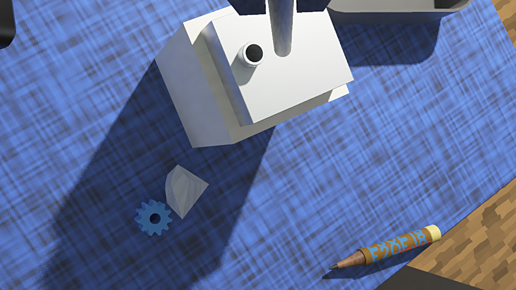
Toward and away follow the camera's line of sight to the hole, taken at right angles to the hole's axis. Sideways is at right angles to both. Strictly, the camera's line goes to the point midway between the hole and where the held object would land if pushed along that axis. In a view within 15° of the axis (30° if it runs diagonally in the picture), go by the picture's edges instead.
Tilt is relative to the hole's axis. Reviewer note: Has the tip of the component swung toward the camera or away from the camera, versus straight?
The tip has swung 20° away from the camera.

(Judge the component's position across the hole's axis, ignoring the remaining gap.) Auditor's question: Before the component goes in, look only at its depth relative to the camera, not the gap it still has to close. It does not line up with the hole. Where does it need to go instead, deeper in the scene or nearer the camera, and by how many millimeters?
Deeper in the scene, 3.1 mm

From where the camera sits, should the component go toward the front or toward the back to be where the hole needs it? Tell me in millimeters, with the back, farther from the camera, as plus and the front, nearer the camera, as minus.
+3.1 mm

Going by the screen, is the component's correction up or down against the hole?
The correction is up on the screen.

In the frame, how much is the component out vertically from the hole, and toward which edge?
4.8 mm, toward the bottom edge
